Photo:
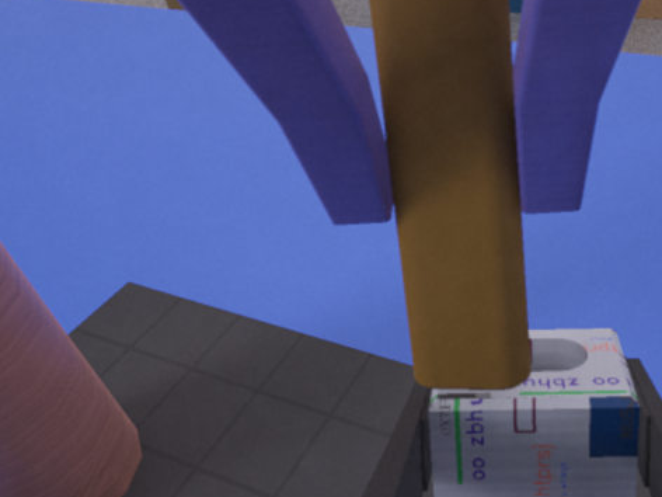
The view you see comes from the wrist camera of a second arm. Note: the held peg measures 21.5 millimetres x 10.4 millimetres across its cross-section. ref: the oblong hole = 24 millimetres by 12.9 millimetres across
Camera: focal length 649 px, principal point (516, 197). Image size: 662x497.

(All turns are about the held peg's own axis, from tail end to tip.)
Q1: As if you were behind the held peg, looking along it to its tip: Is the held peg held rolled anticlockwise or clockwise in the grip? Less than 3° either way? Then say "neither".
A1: Clockwise
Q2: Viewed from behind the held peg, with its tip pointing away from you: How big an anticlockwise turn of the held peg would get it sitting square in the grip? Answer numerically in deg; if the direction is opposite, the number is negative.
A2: 7
